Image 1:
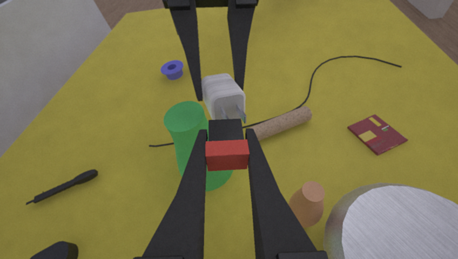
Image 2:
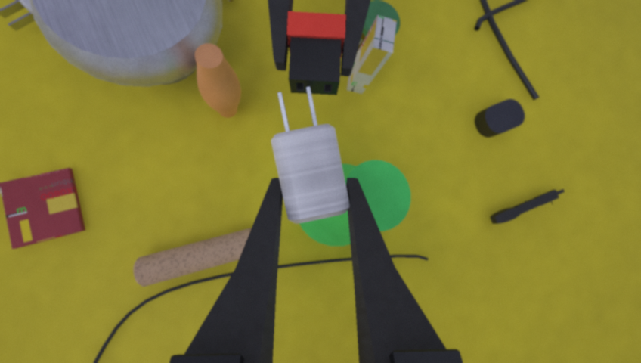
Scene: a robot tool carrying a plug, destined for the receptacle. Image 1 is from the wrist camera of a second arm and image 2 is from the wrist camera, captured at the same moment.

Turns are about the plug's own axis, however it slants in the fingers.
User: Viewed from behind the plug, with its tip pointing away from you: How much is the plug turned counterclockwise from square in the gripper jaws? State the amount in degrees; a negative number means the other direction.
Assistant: -1
